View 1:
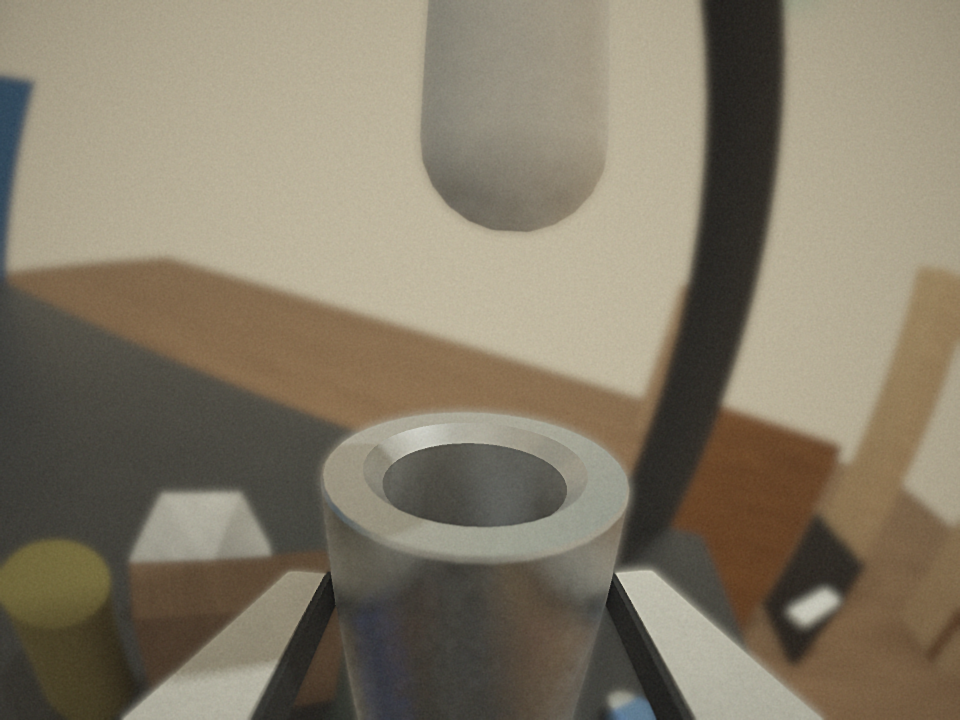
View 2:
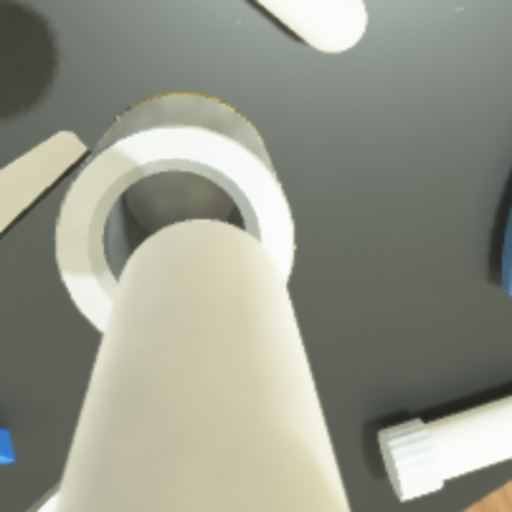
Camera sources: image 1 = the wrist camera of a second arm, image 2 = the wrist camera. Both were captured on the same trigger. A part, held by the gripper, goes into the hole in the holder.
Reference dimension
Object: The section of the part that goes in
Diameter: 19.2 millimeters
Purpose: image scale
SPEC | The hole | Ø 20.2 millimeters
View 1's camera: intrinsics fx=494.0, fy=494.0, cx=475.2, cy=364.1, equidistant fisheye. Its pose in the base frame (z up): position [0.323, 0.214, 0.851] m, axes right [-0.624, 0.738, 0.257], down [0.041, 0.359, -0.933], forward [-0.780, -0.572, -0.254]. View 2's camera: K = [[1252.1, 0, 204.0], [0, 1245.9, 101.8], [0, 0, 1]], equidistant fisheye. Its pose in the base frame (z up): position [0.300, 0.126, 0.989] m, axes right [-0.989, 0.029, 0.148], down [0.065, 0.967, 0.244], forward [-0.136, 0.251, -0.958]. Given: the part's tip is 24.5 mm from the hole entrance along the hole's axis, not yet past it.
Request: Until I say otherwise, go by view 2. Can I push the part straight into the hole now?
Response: No. Move the part 3.7 mm to the left. Then push it straight in.

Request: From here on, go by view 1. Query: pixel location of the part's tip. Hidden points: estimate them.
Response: [510, 231]

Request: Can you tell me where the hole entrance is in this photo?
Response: [475, 464]

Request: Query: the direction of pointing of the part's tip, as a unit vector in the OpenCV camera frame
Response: [-0.04, 0.96, 0.26]

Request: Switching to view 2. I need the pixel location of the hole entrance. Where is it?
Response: [174, 244]

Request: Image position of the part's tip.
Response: [201, 284]

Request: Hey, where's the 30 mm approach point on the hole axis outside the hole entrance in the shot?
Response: [169, 296]

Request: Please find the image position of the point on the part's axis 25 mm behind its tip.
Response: [201, 342]

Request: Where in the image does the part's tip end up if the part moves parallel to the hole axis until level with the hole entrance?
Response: [201, 243]

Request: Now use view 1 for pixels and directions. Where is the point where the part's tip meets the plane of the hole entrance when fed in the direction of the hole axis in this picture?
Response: [497, 454]

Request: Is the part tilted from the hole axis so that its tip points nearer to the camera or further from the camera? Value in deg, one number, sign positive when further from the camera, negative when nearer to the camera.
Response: 0

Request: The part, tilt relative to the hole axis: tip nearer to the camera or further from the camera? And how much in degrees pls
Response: 0 degrees
